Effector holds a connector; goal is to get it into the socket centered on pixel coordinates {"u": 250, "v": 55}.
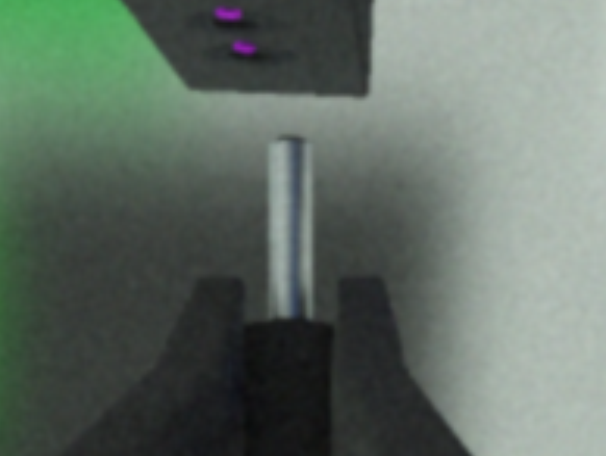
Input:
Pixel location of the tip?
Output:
x=291, y=138
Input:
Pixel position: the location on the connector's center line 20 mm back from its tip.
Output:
x=290, y=346
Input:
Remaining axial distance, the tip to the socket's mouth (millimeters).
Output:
8.3 mm
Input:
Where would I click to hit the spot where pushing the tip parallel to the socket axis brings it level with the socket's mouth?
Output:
x=295, y=52
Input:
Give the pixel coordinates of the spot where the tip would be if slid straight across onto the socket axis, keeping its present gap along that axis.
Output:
x=246, y=140
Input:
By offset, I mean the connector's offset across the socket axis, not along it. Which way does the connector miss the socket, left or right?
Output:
right
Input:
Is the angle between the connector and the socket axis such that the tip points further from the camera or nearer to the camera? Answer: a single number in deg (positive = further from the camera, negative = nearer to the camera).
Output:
3.3
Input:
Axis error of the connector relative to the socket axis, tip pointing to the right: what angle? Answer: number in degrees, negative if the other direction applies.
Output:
-2.2
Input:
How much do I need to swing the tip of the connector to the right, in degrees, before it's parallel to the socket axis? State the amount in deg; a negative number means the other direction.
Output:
2.2
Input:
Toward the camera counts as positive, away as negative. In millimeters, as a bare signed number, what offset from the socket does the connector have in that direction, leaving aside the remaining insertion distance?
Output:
2.6
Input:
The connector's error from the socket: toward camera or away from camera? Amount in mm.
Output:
Toward camera, 2.6 mm.
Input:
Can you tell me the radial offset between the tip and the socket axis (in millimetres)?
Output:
5.0
